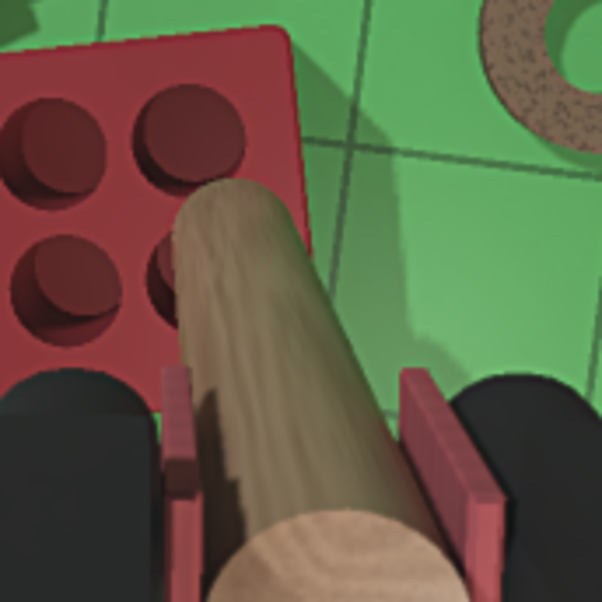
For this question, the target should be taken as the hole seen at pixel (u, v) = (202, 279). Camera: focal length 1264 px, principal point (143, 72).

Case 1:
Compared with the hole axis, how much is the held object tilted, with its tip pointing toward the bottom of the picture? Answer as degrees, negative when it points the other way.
-6
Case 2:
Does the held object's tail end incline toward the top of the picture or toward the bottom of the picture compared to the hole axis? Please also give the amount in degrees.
down, 6 degrees
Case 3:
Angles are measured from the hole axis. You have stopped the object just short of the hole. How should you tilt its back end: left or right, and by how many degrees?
Left, 5°
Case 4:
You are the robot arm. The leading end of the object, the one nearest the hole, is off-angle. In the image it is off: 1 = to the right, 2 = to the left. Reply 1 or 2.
2
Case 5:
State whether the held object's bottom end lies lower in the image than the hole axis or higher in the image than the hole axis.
higher
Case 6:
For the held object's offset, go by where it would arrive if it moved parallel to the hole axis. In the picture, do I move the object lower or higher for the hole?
Move it lower in the picture.
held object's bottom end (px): (233, 238)
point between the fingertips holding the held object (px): (292, 443)
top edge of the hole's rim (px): (202, 222)
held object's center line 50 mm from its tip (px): (269, 375)
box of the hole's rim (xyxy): [145, 222, 260, 336]
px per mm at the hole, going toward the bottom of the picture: 6.8
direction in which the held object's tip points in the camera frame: [0.00, -0.13, 0.99]
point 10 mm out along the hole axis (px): (199, 293)
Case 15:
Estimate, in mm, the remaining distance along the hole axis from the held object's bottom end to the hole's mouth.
Can't tell exactly from nearly end-on: about 5 to 25 mm. A look from the side would help.
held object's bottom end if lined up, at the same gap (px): (197, 300)
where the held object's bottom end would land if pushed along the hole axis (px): (235, 222)
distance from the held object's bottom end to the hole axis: 9.7 mm
